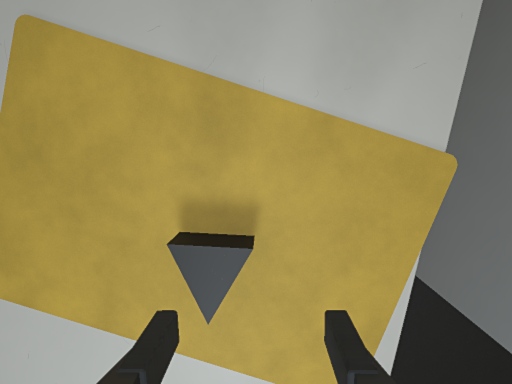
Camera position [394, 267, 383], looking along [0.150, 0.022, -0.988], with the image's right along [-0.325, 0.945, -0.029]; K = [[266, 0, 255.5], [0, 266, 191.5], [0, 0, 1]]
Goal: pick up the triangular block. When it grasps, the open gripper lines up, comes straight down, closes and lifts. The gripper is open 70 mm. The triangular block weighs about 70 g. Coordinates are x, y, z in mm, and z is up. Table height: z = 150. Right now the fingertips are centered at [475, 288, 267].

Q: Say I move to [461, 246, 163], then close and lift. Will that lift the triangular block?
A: No.

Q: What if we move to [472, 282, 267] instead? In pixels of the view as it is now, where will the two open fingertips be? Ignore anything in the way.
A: [168, 318] and [314, 317]

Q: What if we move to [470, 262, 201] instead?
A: [175, 250] and [272, 249]

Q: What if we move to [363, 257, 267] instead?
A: [183, 75] and [352, 70]

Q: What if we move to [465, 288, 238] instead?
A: [198, 281] and [319, 280]

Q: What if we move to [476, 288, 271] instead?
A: [174, 336] and [325, 337]

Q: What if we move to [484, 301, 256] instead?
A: [203, 337] and [336, 337]
